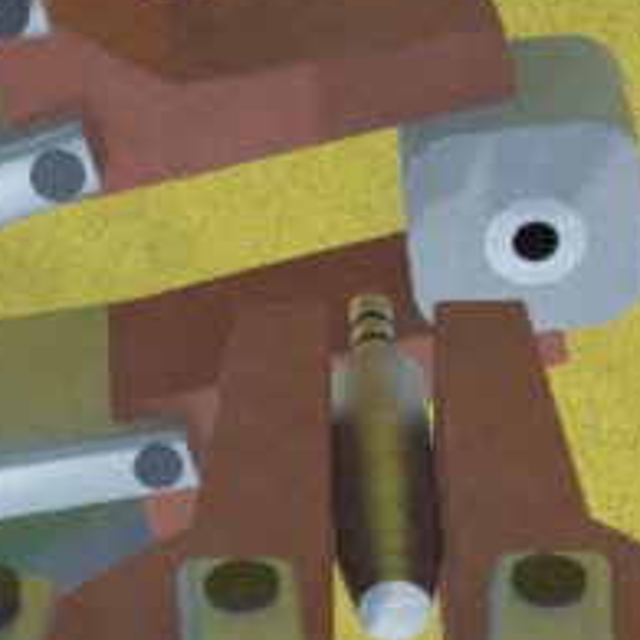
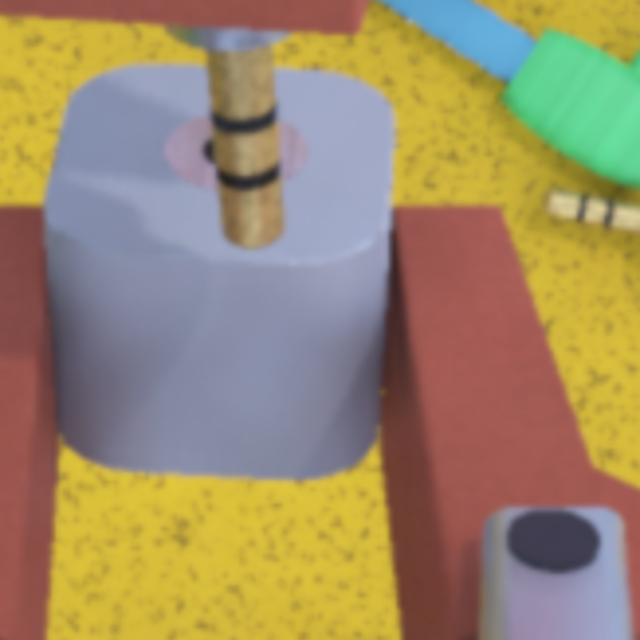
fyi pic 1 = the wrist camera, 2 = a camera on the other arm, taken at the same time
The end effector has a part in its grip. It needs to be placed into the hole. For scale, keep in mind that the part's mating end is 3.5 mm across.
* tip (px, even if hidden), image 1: (370, 306)
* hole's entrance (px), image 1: (535, 241)
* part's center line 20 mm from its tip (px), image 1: (380, 429)
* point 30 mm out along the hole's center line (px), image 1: (567, 450)
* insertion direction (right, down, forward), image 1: [-0.01, -0.58, 0.82]
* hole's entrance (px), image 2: (236, 151)
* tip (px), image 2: (254, 236)
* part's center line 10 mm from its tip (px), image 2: (241, 80)
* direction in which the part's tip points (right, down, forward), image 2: [0.08, 0.81, 0.59]
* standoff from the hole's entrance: 4 mm
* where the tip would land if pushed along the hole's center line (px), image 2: (253, 298)
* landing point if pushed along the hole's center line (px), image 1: (369, 279)
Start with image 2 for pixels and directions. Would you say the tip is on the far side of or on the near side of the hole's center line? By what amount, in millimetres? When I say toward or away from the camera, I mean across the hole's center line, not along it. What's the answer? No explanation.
near side, 15 mm
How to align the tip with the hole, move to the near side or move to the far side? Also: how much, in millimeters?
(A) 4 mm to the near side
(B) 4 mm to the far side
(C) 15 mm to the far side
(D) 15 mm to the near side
C
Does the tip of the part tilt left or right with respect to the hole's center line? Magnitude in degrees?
right, 4.2 deg
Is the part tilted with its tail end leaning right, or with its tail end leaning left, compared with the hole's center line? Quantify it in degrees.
left, 4.2 deg
